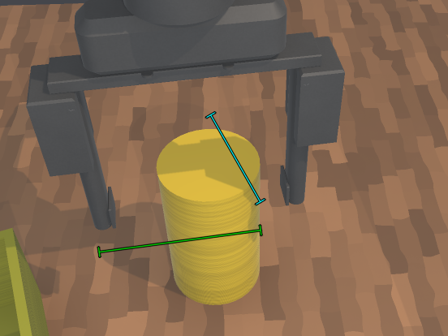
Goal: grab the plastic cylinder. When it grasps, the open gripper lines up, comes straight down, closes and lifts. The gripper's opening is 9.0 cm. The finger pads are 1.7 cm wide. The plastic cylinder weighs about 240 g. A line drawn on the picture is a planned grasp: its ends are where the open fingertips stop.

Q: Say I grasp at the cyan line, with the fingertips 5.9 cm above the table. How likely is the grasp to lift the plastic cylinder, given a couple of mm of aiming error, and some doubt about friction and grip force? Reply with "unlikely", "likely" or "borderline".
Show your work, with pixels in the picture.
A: Open fingertips: [210, 115] and [260, 201]
Way in: a finger hits the plastic cylinder at [258, 156].
Answer: unlikely
